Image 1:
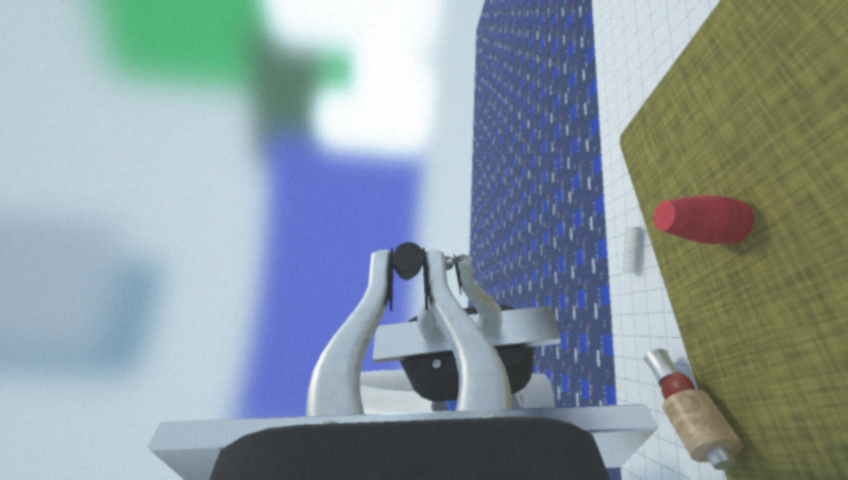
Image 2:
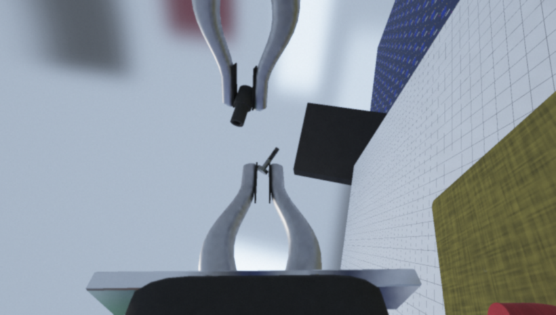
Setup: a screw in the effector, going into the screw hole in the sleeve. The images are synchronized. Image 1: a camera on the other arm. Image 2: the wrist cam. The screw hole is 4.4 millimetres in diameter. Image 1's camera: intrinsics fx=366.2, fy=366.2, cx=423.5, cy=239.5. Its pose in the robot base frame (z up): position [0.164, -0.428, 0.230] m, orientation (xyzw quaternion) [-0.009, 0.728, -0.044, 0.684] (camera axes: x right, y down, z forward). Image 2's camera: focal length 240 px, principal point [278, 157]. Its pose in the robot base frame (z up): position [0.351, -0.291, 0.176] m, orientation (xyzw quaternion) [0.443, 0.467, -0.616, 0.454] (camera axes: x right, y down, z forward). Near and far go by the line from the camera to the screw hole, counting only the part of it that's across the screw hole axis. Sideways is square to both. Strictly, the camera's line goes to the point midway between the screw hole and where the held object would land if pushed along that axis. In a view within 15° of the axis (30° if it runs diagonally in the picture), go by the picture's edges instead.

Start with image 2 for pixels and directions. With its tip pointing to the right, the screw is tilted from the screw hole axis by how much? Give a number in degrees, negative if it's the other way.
19
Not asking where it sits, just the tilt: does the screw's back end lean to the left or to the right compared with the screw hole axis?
Left
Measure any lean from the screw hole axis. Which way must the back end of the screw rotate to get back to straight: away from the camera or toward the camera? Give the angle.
Toward the camera, 7°
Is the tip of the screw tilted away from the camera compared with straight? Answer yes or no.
no
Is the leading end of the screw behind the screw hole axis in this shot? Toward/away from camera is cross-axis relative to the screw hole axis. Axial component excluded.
Yes
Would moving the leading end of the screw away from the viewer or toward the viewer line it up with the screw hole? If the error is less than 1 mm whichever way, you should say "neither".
Toward
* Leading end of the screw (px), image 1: [463, 257]
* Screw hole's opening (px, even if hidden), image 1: [406, 270]
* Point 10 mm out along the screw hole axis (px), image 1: [405, 275]
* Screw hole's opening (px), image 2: [236, 123]
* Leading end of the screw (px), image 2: [277, 148]
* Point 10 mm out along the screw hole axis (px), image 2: [231, 138]
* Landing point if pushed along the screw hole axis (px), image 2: [280, 138]
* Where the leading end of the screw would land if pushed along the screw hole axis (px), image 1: [467, 252]
